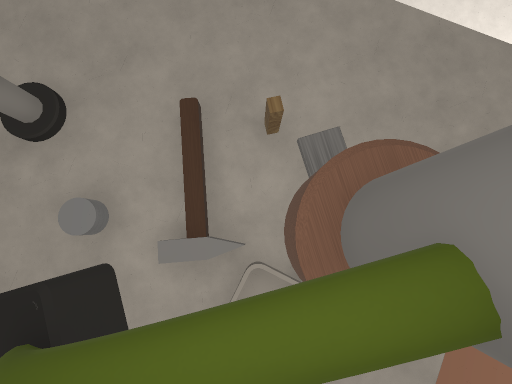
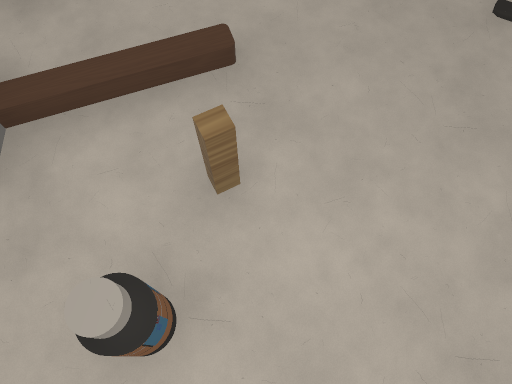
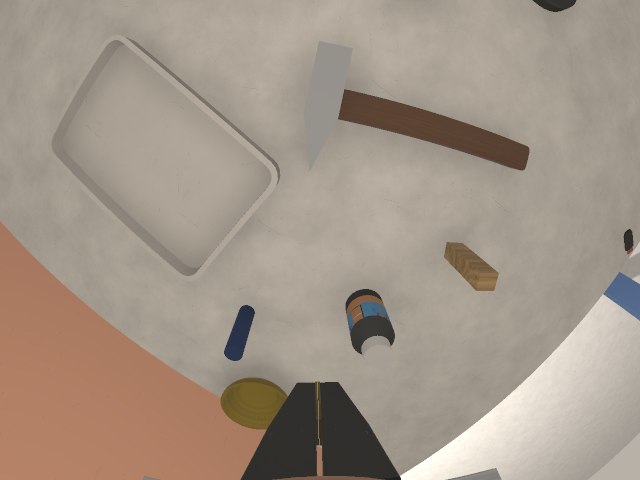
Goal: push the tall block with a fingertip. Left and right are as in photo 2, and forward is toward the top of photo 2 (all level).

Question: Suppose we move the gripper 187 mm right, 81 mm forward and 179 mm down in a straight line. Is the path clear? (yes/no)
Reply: no
